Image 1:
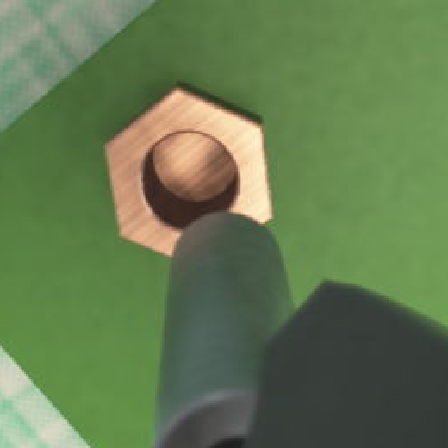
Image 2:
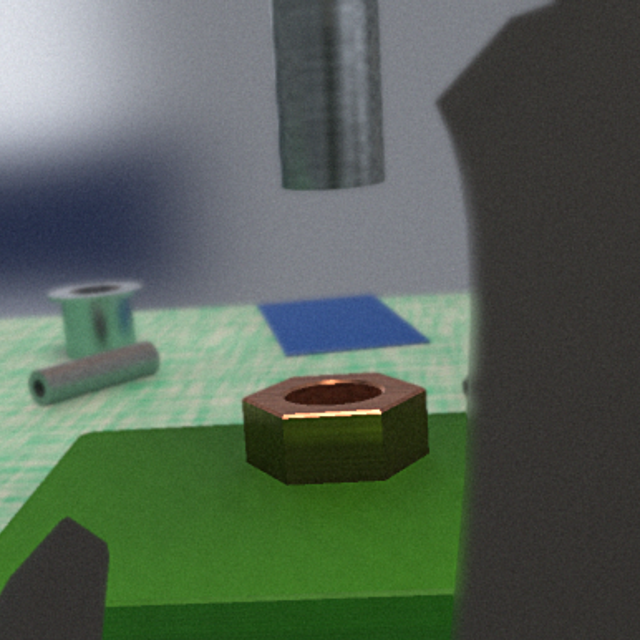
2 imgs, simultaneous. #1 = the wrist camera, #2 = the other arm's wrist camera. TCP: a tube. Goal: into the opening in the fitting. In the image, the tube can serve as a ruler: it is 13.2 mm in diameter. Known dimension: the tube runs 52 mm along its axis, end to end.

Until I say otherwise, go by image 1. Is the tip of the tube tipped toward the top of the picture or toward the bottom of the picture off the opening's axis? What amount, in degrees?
Up, 2 degrees
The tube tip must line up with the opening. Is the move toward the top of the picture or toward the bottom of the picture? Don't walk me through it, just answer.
Up
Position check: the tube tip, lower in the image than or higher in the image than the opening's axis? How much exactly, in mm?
Lower, 4.3 mm
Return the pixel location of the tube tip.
(226, 267)
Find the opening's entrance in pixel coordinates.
(189, 183)
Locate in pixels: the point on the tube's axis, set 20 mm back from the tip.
(230, 326)
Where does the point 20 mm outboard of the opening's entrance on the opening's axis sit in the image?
(181, 214)
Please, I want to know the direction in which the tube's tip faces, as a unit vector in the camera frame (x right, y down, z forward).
[-0.02, -0.46, 0.89]
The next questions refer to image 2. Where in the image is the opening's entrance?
(333, 391)
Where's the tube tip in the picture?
(333, 183)
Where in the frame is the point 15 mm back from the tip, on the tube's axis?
(326, 59)
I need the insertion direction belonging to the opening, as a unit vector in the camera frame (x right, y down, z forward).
[0.08, 0.97, 0.24]
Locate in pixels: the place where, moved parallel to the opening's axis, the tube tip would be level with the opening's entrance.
(346, 403)
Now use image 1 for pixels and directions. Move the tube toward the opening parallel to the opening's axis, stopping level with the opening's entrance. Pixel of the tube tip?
(229, 214)
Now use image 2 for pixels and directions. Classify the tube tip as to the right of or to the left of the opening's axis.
Right
